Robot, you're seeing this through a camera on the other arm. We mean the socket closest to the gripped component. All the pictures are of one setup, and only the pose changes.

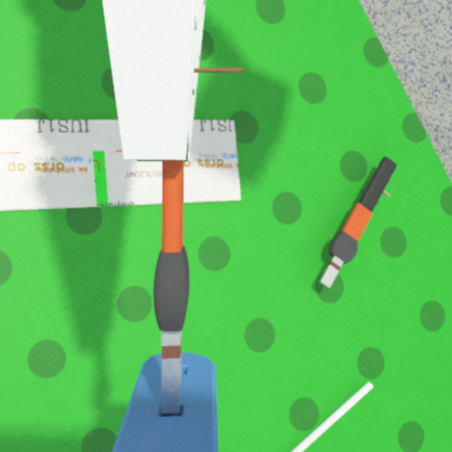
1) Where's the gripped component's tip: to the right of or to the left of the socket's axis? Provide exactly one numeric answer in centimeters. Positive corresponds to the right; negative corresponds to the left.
0.00

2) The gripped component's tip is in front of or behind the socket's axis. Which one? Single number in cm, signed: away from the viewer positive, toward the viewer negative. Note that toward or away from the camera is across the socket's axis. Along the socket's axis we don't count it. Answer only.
0.00
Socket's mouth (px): (171, 408)
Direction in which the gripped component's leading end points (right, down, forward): [-0.01, 0.99, 0.13]

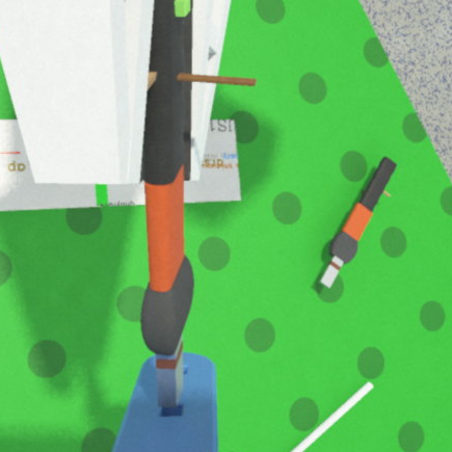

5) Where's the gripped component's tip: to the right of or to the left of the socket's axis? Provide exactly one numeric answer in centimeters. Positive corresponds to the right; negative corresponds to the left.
0.00

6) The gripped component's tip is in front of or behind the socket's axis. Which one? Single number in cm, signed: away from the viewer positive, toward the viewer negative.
0.00
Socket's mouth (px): (171, 408)
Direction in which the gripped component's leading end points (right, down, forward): [0.03, 0.81, 0.59]
